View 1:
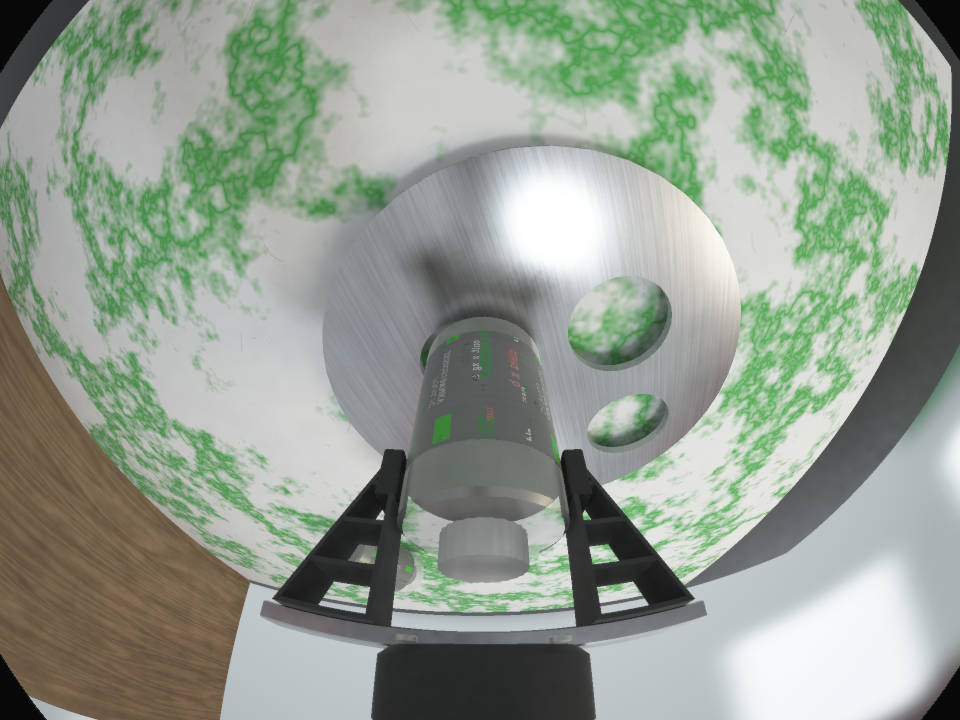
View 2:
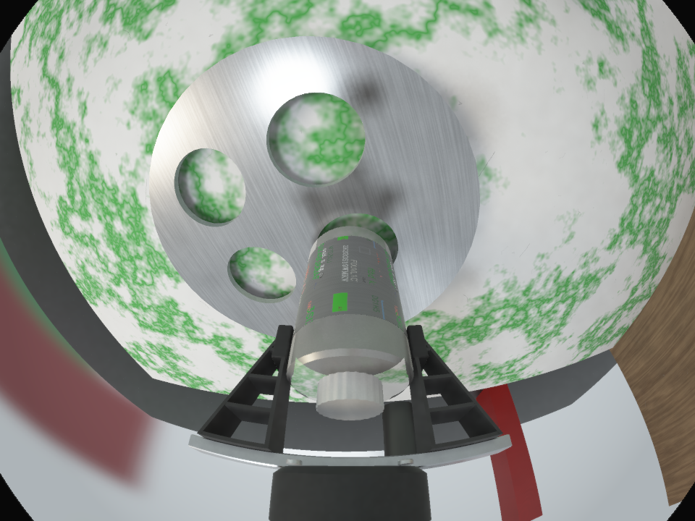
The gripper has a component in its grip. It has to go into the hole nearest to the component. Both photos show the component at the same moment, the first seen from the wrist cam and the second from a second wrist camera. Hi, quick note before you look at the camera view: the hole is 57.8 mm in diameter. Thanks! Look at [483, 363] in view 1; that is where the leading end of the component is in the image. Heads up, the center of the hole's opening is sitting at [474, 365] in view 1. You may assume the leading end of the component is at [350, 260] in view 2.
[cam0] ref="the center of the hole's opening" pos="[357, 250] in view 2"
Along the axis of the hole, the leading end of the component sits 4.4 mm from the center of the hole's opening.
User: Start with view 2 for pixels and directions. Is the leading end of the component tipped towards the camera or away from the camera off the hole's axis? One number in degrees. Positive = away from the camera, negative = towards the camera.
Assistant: -1

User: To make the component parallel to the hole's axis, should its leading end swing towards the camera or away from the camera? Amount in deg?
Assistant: Away, 1 deg

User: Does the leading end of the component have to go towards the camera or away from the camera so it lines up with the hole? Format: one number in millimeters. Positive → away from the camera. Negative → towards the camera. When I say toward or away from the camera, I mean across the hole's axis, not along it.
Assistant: -4.9

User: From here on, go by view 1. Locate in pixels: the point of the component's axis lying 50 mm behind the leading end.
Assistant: [483, 439]

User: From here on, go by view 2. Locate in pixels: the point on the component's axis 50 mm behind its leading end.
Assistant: [350, 315]

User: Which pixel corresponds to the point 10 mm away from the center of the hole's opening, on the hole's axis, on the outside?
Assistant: [357, 259]

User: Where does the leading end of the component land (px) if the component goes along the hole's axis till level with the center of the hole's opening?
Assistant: [350, 256]

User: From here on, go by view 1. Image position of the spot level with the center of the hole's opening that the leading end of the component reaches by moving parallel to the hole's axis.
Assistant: [483, 358]
